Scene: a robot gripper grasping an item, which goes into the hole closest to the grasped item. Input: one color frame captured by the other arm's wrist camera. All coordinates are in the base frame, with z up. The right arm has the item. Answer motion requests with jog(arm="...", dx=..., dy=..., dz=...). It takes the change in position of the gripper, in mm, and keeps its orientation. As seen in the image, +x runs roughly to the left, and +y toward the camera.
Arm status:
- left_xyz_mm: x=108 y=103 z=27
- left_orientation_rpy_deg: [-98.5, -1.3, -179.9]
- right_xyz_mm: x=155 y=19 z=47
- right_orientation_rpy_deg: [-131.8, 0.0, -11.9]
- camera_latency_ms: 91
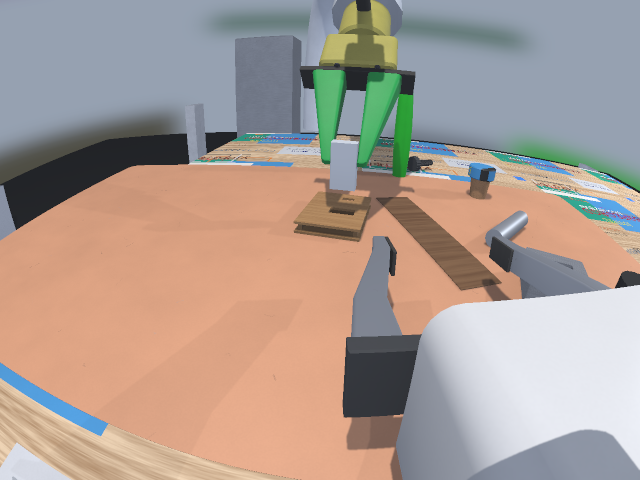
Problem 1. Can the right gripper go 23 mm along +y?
jog(arm="right", dx=0, dy=23, dz=0)
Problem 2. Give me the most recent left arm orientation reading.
[-98.5, -1.3, -179.9]
